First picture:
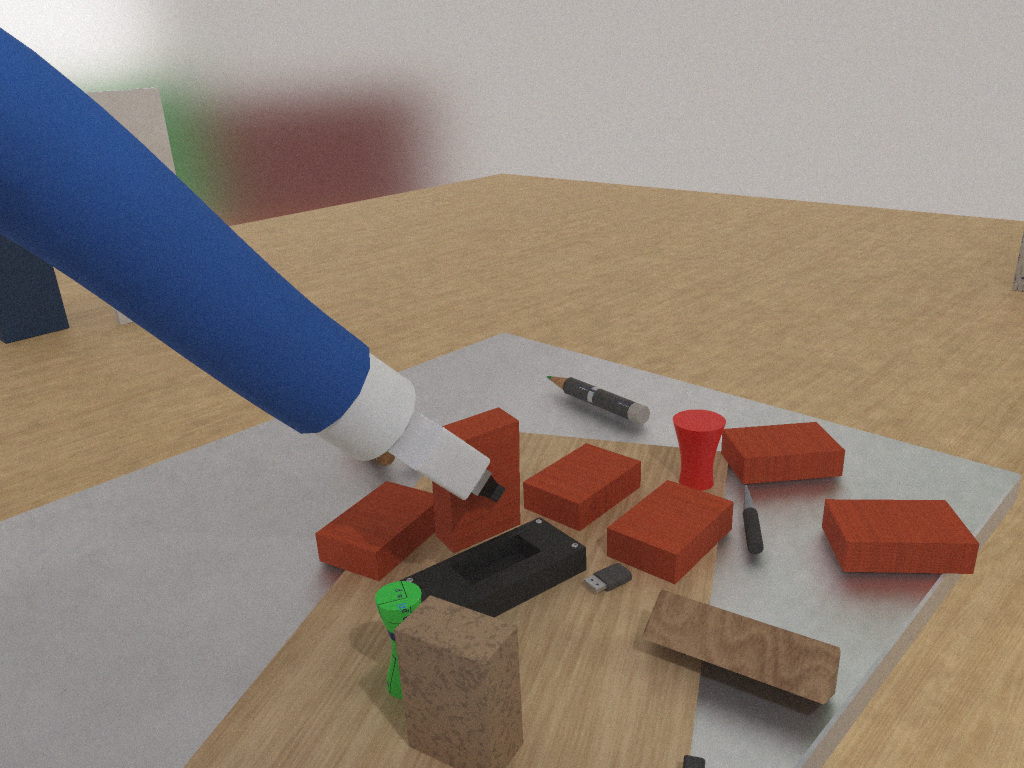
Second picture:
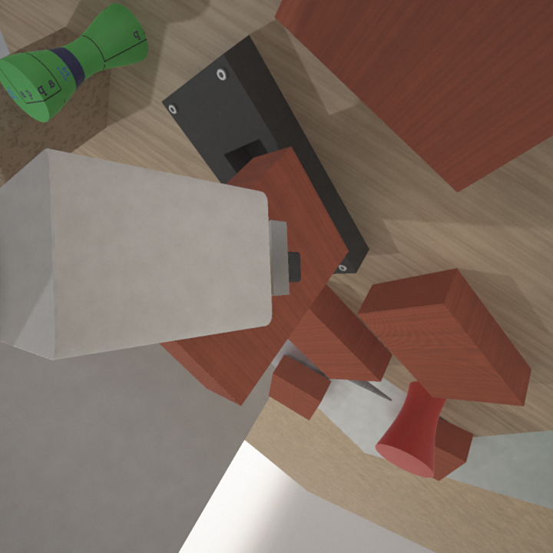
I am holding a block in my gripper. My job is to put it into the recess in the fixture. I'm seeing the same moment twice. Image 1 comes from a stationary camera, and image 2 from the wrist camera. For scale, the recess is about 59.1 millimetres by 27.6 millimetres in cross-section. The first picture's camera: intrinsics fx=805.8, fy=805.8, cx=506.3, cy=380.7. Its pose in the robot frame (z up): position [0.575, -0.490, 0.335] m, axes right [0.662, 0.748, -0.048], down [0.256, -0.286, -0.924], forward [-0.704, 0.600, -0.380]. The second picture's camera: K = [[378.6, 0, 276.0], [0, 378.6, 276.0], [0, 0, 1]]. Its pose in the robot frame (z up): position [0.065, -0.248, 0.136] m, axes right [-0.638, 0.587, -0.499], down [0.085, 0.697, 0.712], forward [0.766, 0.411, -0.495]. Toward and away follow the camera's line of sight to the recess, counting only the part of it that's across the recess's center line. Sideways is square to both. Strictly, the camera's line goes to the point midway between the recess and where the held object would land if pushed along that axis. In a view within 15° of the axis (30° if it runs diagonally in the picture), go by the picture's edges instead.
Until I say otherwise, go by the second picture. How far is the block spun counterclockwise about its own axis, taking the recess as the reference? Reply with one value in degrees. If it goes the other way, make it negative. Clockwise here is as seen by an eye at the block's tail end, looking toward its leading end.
-2
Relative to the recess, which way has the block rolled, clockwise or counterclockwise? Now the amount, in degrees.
clockwise, 2°
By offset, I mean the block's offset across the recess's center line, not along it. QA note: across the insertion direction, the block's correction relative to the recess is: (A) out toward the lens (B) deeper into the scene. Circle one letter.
B
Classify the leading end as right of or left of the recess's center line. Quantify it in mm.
right, 13.3 mm
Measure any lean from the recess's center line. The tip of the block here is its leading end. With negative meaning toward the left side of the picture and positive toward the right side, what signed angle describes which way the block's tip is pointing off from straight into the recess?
+2°
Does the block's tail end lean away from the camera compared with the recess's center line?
yes
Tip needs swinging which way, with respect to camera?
Away from the camera.
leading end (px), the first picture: (478, 530)
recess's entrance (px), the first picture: (495, 558)
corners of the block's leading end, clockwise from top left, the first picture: (435, 536), (501, 508), (520, 524), (453, 553)
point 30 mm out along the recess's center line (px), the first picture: (493, 521)
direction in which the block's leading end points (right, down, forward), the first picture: [0.02, 0.90, 0.44]
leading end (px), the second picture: (302, 205)
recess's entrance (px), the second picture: (273, 197)
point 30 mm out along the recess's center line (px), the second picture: (241, 235)
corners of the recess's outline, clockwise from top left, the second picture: (223, 154), (259, 138), (322, 237), (284, 242)
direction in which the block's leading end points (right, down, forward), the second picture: [0.55, -0.70, 0.45]
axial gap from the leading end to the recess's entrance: 9.7 mm
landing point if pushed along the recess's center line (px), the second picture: (312, 192)
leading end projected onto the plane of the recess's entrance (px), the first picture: (479, 541)
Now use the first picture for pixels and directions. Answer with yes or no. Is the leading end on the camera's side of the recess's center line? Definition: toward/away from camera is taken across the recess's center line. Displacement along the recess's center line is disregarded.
no
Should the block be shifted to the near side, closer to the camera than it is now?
Yes
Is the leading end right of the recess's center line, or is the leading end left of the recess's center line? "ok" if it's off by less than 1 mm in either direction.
left
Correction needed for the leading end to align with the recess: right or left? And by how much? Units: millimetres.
right, 10.8 mm
